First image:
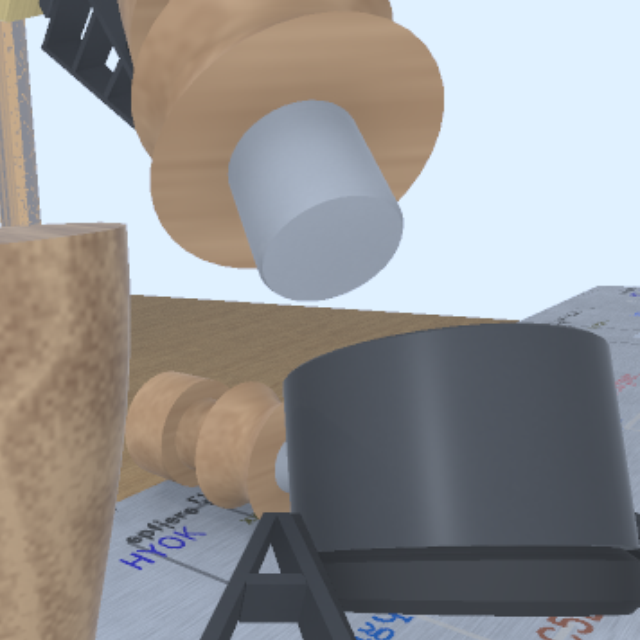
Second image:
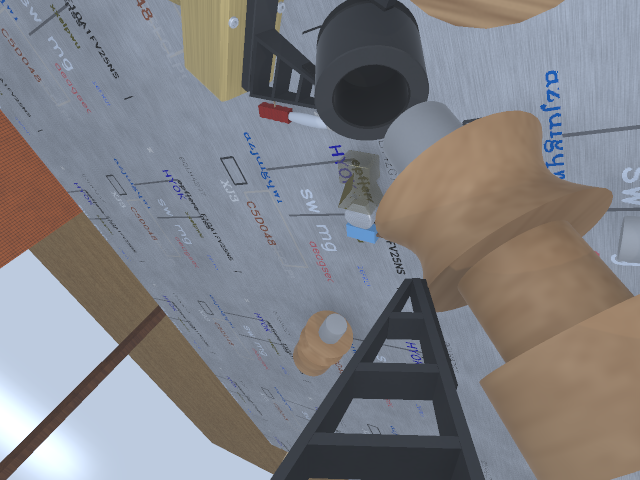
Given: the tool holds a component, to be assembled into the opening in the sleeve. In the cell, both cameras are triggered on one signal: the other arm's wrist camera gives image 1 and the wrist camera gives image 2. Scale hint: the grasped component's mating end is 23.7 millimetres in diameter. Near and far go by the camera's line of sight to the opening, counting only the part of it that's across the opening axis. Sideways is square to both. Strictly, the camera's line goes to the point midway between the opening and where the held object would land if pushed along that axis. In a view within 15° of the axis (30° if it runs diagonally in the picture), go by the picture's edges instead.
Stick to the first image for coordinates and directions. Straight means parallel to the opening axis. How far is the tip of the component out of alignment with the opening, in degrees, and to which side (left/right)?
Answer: 13.7 degrees, right
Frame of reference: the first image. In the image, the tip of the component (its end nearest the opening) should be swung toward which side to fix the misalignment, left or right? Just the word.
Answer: left
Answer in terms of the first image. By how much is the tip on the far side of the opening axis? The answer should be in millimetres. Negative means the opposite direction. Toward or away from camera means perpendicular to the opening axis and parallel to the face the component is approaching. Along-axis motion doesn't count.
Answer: 6.0
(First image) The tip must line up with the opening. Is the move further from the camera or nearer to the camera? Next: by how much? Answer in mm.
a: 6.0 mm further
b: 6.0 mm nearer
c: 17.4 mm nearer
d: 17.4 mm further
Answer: b
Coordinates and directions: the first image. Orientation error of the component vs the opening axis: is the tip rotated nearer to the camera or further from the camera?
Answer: Nearer
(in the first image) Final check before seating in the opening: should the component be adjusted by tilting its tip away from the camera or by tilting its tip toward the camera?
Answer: It should be adjusted by tilting its tip 19.6° away from the camera.
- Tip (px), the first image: (331, 252)
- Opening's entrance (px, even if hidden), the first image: (431, 371)
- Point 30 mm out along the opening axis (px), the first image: (412, 182)
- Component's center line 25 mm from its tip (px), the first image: (292, 160)
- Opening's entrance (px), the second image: (370, 99)
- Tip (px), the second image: (414, 131)
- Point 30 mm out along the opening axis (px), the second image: (374, 159)
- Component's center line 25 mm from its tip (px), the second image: (457, 187)
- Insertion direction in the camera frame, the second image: [0.03, -0.85, 0.53]
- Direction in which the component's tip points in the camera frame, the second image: [-0.38, -0.79, 0.49]
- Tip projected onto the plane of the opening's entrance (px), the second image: (408, 84)
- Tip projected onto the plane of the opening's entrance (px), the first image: (341, 390)
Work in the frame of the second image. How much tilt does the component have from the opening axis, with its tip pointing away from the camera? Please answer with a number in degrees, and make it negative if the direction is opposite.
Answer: -6.0
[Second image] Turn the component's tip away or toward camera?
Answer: away
